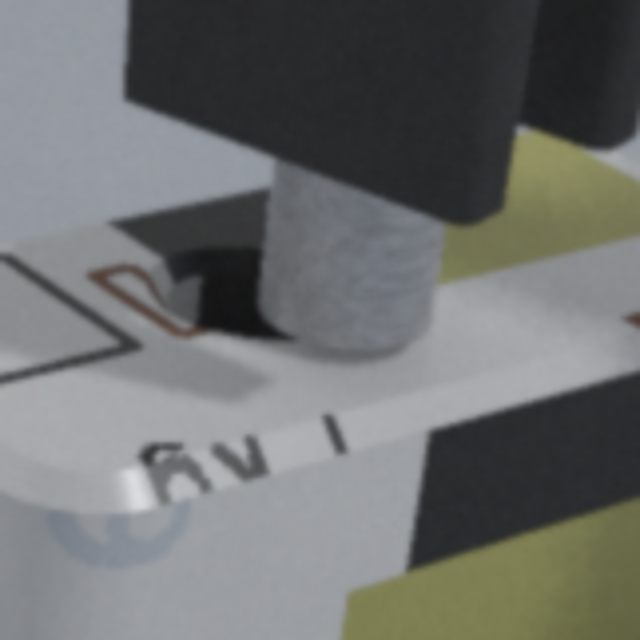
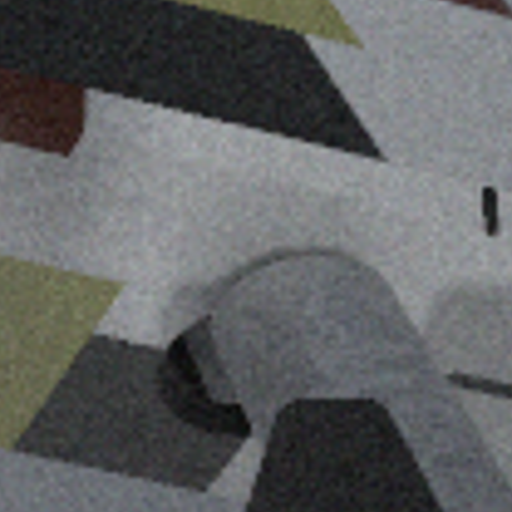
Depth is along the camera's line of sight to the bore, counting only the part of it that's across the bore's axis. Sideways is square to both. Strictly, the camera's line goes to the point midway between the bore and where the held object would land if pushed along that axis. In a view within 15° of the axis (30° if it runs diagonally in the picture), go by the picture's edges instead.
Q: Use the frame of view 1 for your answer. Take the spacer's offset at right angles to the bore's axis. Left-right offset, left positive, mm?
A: -6 mm
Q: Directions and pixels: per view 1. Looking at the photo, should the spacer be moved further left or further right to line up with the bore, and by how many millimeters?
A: Further left, 6 mm
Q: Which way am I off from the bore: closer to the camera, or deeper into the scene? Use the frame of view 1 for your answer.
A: Closer to the camera.
